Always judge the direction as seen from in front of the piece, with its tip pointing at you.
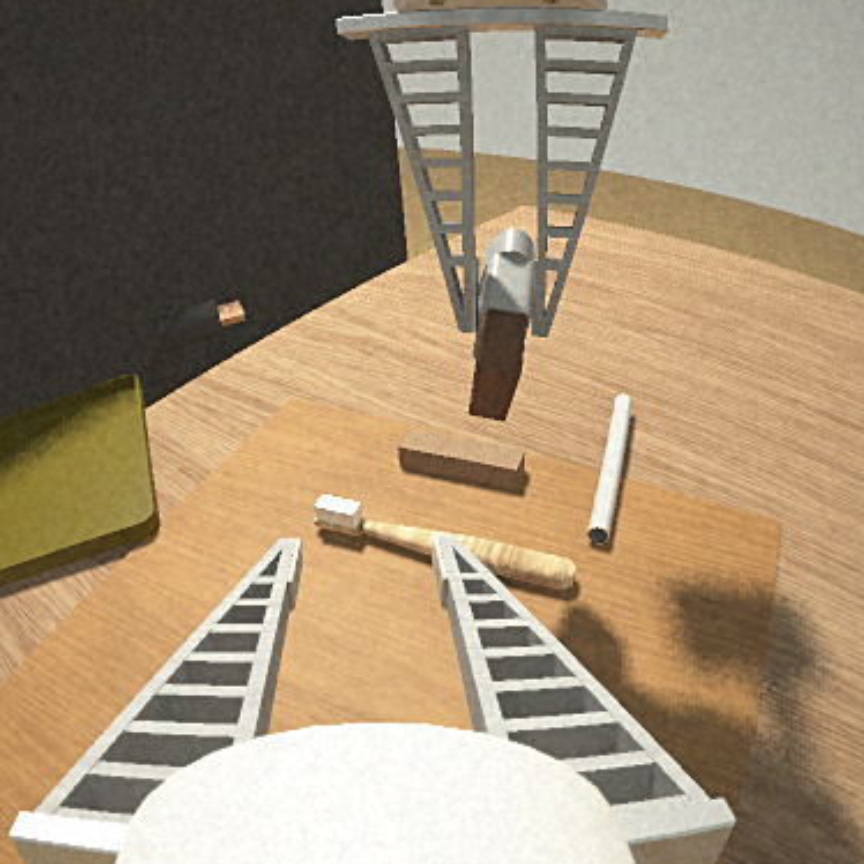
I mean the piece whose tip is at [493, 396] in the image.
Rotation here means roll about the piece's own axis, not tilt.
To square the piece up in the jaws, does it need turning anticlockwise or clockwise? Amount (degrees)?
11 degrees anticlockwise
